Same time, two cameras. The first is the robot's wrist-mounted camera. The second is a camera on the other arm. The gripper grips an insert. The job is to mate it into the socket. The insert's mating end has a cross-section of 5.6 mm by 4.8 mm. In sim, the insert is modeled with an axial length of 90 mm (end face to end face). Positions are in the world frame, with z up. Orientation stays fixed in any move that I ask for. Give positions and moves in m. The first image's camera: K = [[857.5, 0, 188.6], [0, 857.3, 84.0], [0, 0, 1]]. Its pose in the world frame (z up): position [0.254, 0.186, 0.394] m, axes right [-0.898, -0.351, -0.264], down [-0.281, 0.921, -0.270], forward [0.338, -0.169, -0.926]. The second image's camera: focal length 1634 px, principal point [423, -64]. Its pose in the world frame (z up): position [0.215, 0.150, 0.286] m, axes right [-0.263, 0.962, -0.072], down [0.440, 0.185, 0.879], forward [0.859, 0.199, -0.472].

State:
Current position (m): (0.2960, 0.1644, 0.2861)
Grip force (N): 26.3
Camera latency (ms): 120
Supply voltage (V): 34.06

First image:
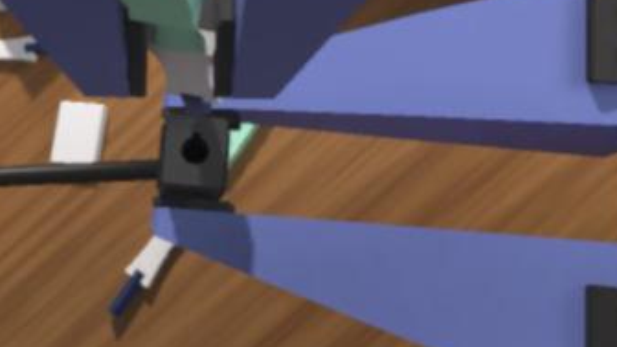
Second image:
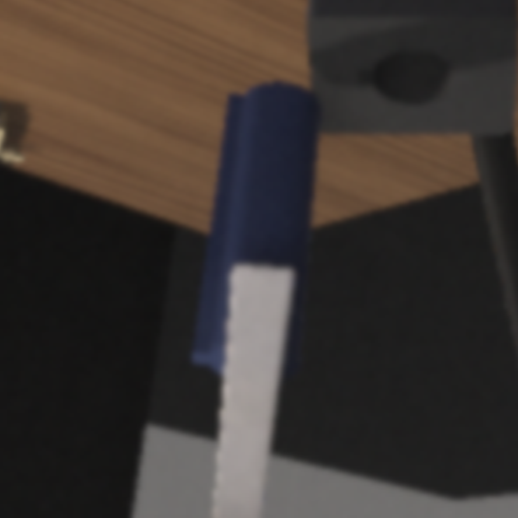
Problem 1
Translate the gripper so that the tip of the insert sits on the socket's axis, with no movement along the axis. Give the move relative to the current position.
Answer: (-0.0021, 0.0075, -0.0006)

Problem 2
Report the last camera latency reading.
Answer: 120 ms
